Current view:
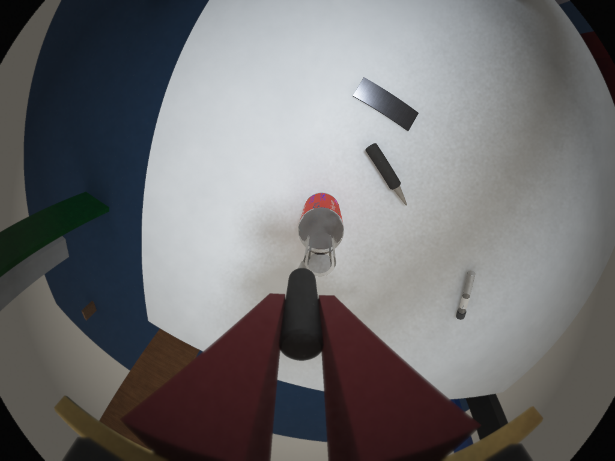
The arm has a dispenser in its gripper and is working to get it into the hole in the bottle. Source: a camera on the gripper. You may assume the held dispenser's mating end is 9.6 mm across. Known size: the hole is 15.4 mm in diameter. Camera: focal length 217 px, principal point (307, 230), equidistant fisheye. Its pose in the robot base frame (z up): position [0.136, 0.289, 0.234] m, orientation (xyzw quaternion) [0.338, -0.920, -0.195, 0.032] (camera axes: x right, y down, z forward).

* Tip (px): (302, 262)
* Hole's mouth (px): (319, 263)
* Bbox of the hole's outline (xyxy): [307, 252, 331, 273]
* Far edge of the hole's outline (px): (318, 273)
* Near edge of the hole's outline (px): (321, 252)
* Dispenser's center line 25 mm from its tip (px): (302, 279)
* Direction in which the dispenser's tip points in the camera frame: [-0.02, -0.21, 0.98]
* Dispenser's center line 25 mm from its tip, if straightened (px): (298, 286)
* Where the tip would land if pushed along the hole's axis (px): (302, 262)
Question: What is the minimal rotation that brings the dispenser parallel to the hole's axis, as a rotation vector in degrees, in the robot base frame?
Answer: [-11, -3, 0]
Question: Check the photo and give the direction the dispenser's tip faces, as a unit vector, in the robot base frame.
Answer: [-0.05, 0.20, -0.98]
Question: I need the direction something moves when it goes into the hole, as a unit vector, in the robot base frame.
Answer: [0.00, 0.00, -1.00]
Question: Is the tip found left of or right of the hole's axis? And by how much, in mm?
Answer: 11 mm left
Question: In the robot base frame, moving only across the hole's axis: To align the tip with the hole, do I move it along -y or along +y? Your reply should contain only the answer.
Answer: -y
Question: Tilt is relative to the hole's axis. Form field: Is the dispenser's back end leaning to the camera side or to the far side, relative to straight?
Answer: The back end leans 11° to the camera side.
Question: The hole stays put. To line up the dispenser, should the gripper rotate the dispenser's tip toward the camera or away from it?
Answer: Rotate the tip 11° toward the camera.
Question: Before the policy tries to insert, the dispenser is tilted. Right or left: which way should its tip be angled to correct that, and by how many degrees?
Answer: Right, 4 degrees
